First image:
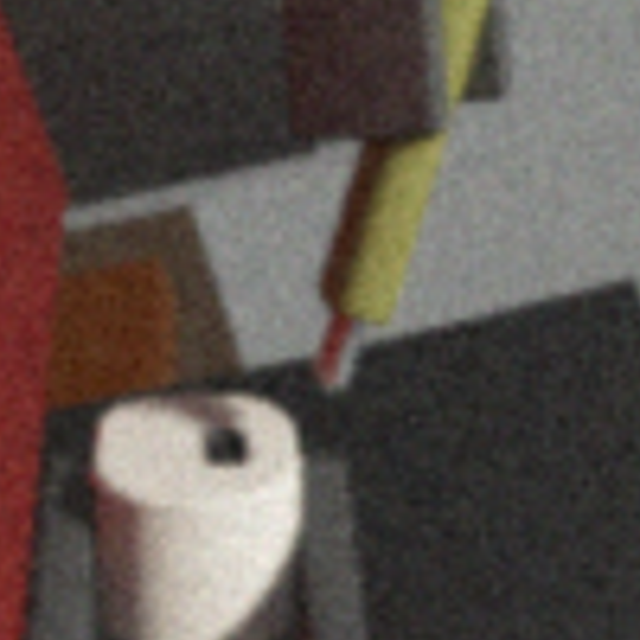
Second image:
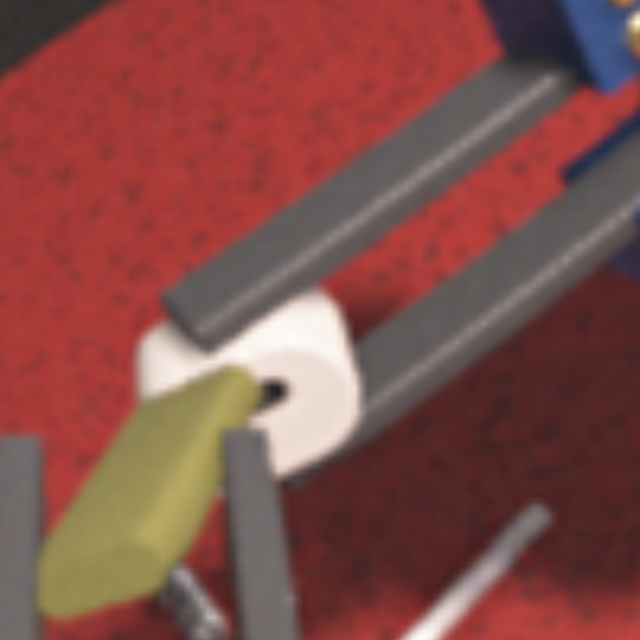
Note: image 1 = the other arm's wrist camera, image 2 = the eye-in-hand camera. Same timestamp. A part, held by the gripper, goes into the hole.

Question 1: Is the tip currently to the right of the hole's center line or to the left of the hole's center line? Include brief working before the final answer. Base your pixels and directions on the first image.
Tip at [328, 379], hole at [226, 447]
Gap along the axis ≈ 6.5 mm
Pushed straight in, it lands at [327, 441]
Its miss has a component of 101.3 px right
Scale that way ≈ 10.43 px/mm
Offset = 101.3 / 10.43 = 9.7 mm
=> right
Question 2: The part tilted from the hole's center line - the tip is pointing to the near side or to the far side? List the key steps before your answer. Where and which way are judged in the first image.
If it were straight, the part would be seen about 70° from end-on
It's seen about 81° from end-on
Its rear end leans 81 - 70 = 11° to the far side, so its tip points to the near side
=> near side
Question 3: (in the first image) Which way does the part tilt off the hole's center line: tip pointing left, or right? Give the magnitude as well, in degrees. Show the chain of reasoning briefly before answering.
Tip at [328, 379]
20 mm back along its center line: [390, 180]
If it were straight, that would be at [329, 176]
The difference has a component of 63.1 px right
At about 10.64 px/mm, that's 63.1 / 10.64 = 5.9 mm
Its rear end leans asin(5.9 / 20) = 17° that way, so its tip points left
=> left, 17 deg
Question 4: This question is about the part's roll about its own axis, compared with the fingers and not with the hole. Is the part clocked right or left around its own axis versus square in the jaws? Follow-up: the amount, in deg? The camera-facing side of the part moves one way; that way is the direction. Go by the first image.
right, 26 deg
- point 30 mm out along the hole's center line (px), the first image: [223, 142]
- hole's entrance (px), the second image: [250, 402]
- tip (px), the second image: [212, 378]
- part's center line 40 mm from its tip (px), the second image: [121, 538]
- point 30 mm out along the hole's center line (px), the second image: [275, 563]
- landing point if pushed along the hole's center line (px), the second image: [208, 347]
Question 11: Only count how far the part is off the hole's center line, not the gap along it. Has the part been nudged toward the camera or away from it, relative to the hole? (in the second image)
Toward it
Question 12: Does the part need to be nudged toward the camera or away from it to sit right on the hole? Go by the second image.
Away from it
